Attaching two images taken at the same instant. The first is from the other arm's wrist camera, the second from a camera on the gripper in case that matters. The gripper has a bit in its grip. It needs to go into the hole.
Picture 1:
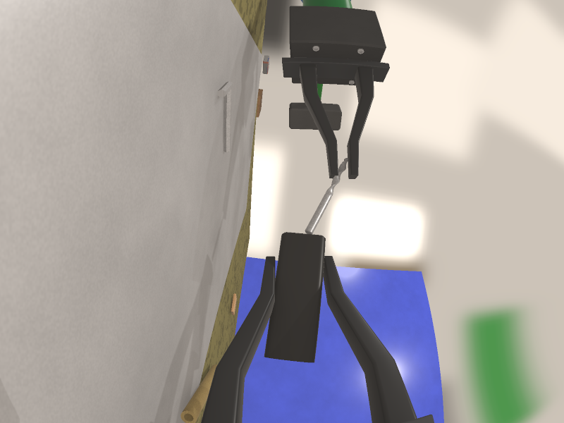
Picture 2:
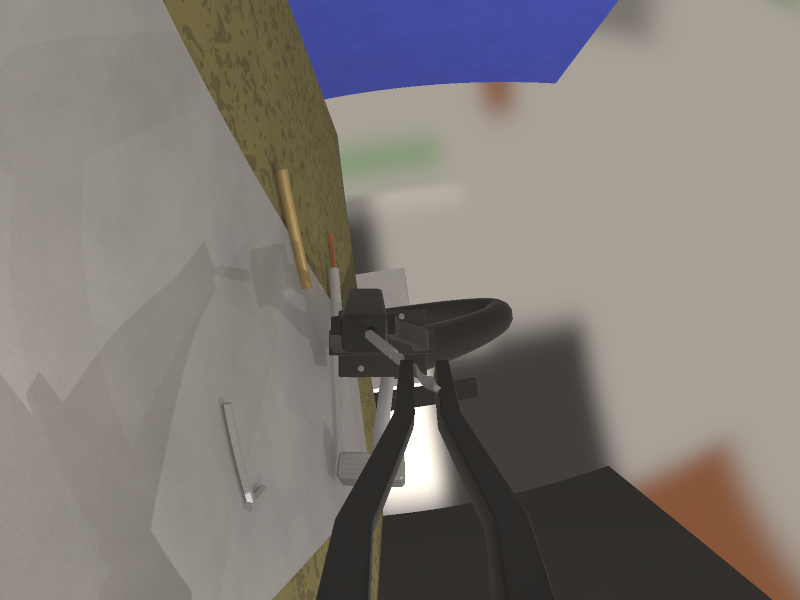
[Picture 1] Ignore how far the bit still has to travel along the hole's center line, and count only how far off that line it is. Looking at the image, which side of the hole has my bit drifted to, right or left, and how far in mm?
Left, 1.1 mm

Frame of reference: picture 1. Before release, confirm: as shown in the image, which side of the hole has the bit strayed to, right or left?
Left

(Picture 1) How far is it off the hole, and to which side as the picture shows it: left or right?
1.1 mm to the left

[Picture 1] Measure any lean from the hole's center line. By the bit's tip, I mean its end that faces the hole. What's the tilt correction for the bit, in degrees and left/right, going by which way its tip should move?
22° right
